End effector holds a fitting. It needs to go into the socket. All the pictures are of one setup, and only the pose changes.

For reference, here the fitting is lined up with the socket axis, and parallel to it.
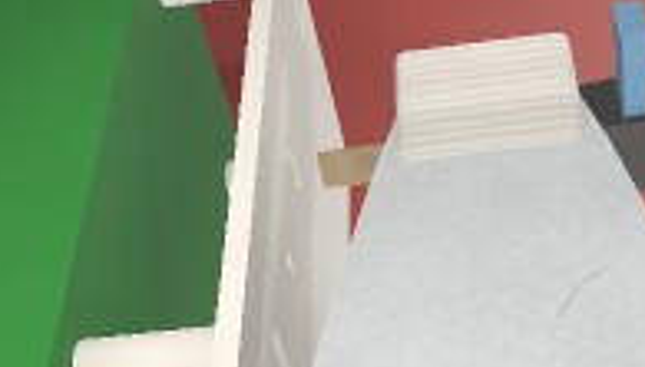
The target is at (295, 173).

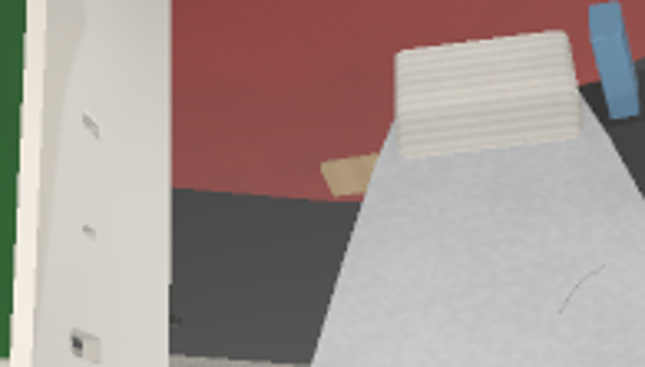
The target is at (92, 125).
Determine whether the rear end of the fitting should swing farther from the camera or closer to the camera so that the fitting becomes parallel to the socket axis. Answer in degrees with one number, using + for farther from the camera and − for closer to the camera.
9.4
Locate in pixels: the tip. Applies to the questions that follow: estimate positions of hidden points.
(327, 179)
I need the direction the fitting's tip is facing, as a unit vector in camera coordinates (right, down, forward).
[-0.95, 0.16, 0.27]
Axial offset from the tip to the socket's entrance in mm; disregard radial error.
25.3 mm

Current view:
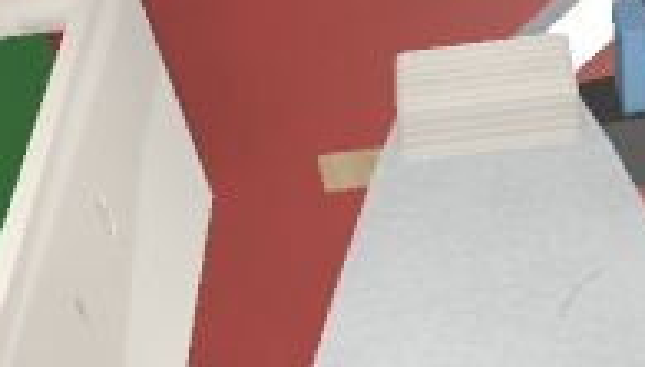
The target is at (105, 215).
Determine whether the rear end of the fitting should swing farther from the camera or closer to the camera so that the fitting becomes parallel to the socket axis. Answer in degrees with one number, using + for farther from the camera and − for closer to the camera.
-2.0
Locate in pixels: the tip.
(322, 174)
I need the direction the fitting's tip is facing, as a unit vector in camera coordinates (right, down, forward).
[-0.99, 0.14, 0.09]
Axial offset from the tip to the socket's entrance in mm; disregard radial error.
20.9 mm

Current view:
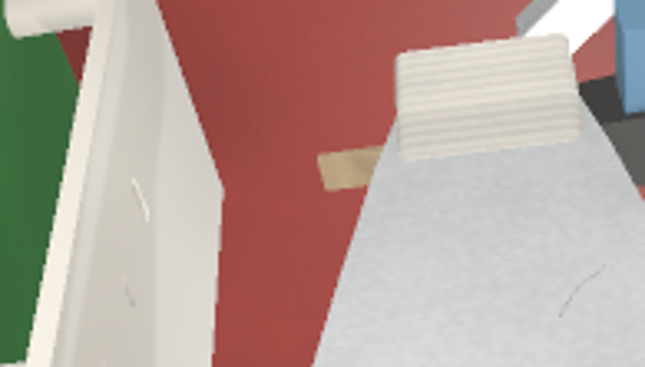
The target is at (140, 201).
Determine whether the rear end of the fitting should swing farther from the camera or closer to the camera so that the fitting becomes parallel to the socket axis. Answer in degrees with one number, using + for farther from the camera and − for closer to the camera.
-0.4
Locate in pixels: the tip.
(321, 173)
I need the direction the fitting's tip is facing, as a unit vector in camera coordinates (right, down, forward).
[-0.99, 0.14, 0.07]
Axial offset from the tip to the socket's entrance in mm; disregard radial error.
18.7 mm

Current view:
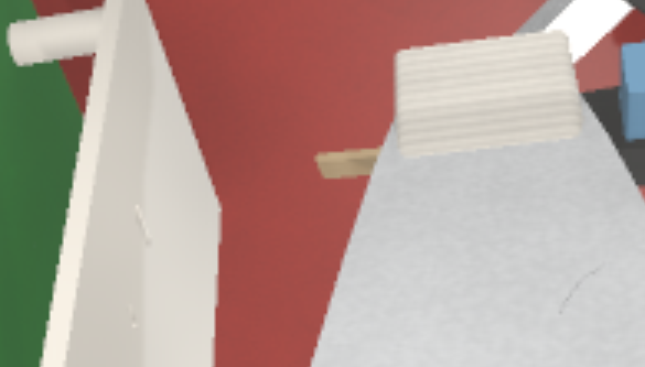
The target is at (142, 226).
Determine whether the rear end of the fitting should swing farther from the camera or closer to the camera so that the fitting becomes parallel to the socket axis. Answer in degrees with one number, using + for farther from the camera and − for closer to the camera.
2.8
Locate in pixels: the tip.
(320, 166)
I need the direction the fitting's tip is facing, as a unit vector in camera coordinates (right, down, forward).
[-0.99, 0.10, 0.13]
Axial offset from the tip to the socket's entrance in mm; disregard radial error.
19.8 mm

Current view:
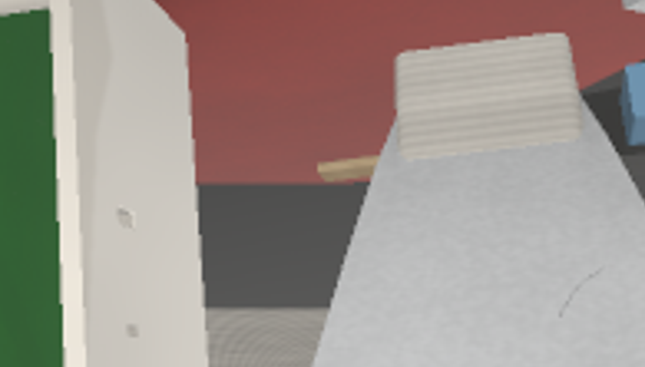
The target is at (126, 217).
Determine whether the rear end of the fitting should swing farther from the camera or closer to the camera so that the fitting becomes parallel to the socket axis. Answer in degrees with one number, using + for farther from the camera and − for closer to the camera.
0.0
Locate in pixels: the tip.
(321, 172)
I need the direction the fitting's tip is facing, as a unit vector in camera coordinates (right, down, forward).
[-0.98, 0.14, 0.11]
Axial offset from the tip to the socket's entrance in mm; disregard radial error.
21.5 mm

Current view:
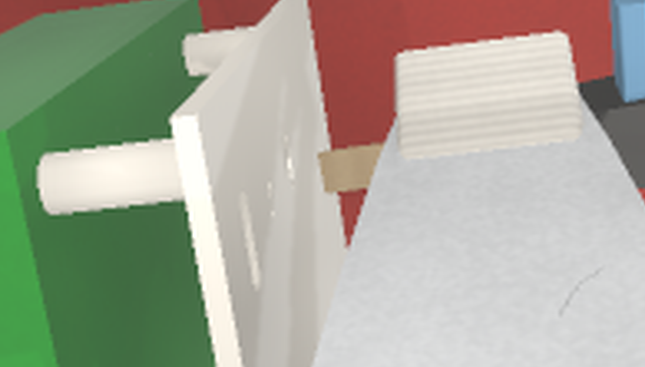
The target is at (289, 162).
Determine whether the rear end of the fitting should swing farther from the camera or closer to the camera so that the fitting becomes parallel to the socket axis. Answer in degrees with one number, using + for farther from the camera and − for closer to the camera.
-3.7
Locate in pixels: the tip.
(321, 173)
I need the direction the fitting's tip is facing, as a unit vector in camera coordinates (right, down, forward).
[-0.99, 0.14, 0.05]
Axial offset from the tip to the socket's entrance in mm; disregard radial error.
4.0 mm

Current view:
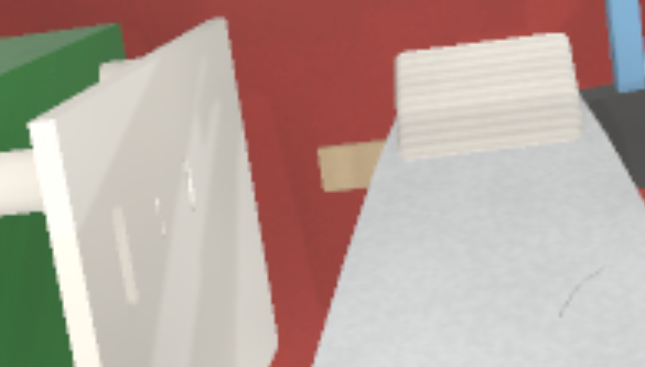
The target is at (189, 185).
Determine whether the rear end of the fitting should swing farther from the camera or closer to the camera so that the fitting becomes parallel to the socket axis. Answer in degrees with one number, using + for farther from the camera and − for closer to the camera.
0.0
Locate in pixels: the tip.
(321, 170)
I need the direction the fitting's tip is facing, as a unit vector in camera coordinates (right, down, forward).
[-0.99, 0.12, 0.11]
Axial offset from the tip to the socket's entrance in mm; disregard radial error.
13.7 mm
